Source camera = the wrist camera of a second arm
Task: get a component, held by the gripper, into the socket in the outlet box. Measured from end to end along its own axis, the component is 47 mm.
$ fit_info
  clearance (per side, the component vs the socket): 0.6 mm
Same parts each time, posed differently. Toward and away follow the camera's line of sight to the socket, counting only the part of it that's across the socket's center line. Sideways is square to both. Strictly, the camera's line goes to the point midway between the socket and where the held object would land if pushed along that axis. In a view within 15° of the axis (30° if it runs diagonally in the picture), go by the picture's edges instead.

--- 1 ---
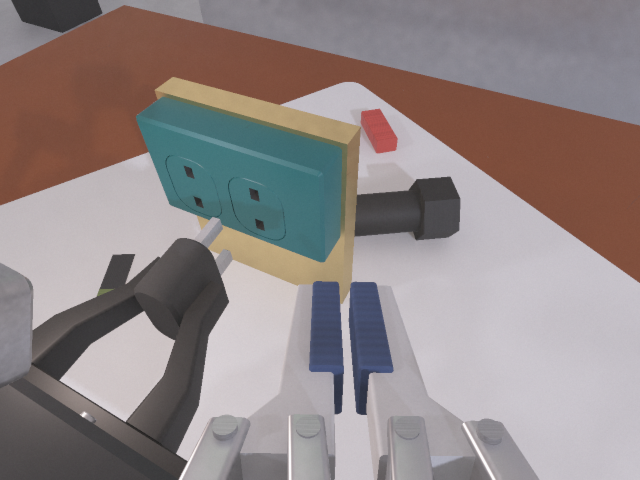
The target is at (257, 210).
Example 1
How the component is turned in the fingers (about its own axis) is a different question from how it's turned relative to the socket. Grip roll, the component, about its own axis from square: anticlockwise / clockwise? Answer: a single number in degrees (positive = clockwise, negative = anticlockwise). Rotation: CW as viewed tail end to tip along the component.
-2
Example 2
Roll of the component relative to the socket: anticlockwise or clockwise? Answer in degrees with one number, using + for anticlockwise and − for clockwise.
+2
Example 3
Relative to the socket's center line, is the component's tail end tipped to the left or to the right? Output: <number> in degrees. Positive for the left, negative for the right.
-2
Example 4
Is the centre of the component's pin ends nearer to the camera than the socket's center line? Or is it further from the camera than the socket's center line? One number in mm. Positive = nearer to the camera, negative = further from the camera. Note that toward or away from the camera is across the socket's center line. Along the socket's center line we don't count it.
+4.8
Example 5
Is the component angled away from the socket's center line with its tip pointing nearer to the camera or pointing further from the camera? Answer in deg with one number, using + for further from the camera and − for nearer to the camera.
+2
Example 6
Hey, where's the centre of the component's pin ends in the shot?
(223, 238)
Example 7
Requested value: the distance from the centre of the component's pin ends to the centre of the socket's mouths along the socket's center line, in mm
27.6

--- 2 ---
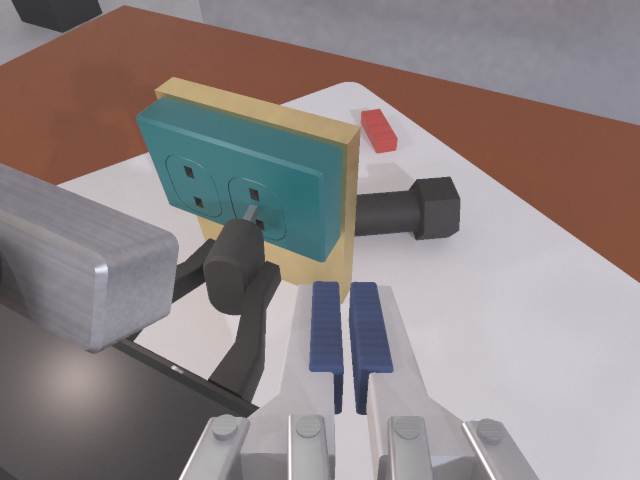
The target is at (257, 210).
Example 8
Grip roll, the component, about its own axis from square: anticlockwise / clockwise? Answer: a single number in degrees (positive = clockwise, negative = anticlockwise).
-2
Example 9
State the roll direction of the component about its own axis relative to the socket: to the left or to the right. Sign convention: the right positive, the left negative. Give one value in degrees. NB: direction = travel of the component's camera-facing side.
0
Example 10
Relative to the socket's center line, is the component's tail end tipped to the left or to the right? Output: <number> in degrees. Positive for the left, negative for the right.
-9
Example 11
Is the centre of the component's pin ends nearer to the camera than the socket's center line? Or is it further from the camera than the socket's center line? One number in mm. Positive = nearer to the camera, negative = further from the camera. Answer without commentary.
-8.7
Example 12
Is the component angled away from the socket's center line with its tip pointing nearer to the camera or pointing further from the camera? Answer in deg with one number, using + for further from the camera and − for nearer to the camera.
+18
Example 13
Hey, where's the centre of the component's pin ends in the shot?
(255, 226)
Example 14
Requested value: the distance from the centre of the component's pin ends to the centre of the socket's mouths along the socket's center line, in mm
2.9

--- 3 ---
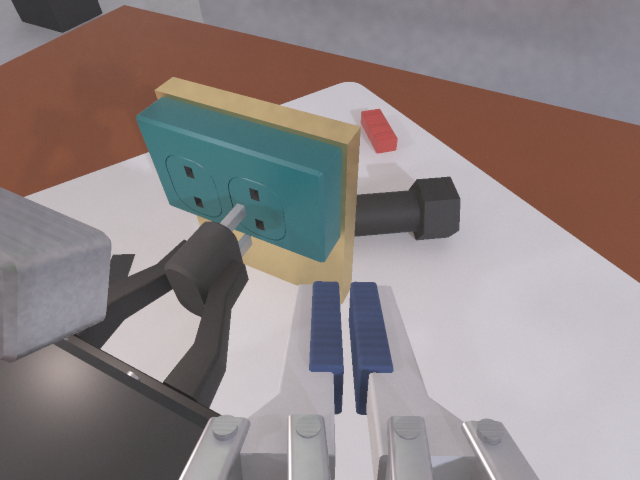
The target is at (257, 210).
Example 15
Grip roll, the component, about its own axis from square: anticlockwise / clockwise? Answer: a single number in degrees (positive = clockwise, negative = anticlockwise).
0
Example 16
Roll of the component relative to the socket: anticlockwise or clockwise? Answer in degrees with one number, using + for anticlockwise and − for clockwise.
0
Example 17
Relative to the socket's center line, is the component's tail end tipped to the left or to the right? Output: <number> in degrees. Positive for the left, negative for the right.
0
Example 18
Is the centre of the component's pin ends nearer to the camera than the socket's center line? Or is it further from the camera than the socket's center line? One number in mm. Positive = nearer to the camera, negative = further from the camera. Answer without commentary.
0.0
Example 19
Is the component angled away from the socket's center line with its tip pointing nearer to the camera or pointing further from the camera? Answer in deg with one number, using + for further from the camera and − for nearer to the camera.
0
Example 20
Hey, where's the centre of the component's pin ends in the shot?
(245, 224)
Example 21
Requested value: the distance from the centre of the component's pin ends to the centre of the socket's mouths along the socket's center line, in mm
10.8

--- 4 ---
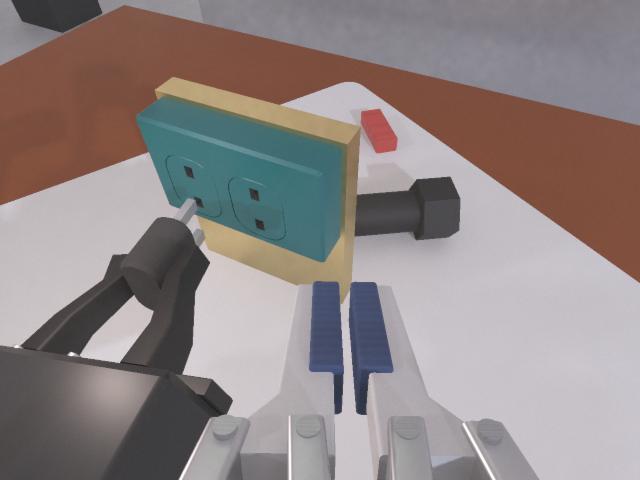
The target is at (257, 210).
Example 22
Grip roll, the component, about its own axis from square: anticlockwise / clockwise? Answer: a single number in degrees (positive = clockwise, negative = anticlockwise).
+23
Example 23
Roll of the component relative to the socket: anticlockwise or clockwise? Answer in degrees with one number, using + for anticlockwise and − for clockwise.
-2
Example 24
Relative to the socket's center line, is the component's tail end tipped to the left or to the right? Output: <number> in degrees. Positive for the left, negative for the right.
-7
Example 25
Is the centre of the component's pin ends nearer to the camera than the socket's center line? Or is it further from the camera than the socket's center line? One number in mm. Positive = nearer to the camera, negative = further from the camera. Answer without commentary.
-14.6
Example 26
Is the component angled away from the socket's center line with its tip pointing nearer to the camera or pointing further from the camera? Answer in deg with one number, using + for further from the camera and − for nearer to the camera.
+6
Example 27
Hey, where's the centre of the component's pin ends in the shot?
(197, 218)
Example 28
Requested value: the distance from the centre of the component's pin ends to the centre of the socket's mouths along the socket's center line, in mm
18.1

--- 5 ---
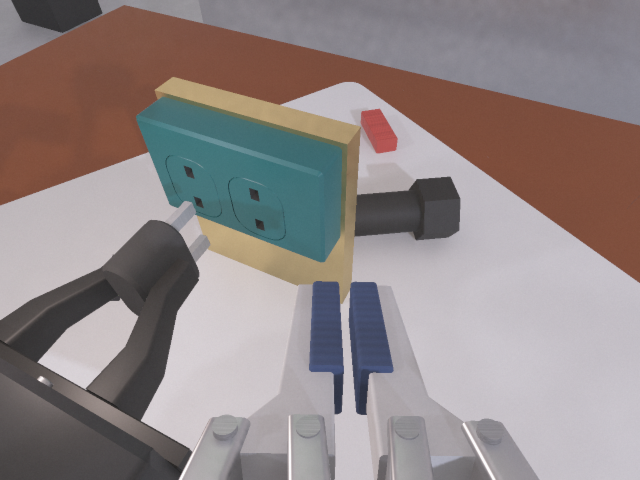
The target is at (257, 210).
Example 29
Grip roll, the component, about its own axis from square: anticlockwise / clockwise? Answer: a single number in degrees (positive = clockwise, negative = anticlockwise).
0
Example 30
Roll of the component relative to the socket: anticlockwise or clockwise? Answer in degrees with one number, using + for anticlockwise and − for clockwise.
+6
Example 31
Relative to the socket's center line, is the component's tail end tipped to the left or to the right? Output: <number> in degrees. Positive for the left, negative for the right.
-1
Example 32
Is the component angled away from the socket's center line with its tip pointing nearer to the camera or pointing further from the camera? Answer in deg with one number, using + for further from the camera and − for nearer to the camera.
0
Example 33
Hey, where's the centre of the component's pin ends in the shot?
(199, 223)
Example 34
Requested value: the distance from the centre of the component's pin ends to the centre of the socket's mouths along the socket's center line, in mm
26.3

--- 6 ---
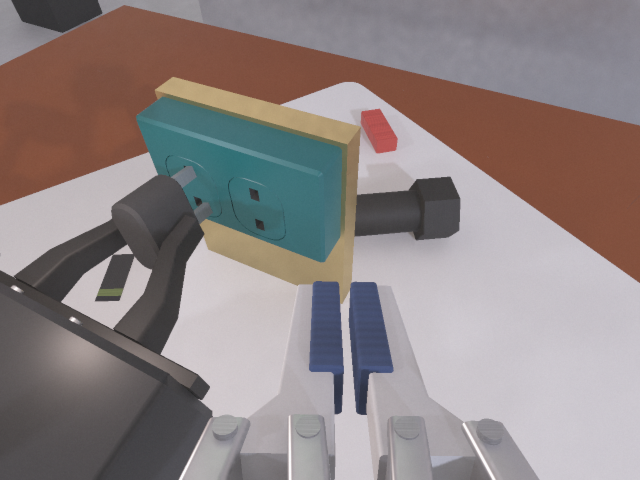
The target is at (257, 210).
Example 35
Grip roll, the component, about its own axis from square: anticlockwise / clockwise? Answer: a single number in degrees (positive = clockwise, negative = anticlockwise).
-17
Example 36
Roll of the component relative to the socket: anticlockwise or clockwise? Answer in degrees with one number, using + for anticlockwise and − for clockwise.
+19
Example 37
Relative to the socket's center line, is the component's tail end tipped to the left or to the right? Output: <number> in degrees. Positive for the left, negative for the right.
+5
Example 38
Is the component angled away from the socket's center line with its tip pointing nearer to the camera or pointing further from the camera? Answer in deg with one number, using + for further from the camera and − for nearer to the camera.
+8
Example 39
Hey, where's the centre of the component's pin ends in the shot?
(200, 189)
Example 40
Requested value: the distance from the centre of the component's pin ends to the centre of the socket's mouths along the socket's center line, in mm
2.2

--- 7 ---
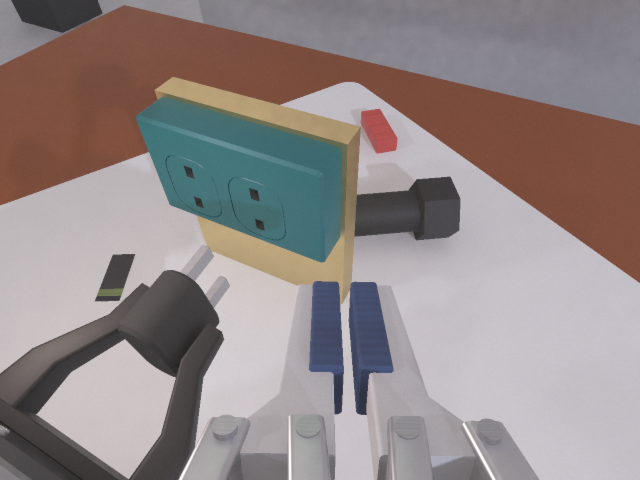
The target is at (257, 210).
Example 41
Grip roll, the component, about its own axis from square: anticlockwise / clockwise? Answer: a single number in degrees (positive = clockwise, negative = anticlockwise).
-21
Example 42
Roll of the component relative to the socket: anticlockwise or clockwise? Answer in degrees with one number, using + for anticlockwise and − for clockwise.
+8
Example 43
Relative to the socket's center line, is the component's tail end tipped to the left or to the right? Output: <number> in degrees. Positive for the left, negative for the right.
-2
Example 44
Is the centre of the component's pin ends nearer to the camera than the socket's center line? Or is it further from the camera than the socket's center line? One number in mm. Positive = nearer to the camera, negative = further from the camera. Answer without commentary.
+5.8
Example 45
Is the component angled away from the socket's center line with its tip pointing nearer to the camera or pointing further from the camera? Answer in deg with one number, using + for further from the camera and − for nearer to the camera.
-2
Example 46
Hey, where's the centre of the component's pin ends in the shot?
(217, 265)
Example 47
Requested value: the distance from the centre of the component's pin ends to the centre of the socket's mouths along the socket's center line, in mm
41.1

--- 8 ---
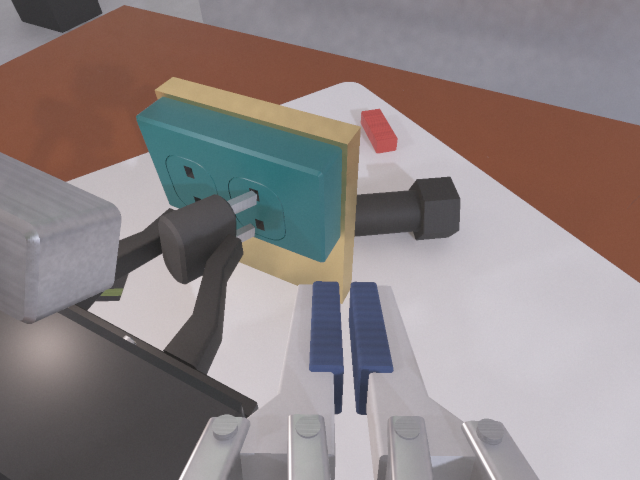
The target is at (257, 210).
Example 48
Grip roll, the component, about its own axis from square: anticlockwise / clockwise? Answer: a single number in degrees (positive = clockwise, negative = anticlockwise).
+2
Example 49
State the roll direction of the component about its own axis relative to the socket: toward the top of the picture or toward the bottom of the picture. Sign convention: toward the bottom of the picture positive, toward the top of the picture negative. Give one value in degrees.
+5
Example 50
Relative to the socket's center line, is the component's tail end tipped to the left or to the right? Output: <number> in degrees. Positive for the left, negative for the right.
+22
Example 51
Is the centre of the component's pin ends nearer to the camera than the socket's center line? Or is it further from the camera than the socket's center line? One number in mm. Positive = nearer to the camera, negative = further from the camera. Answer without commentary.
+0.3
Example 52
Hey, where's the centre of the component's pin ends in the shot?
(254, 213)
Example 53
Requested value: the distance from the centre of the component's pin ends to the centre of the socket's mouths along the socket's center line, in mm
3.1
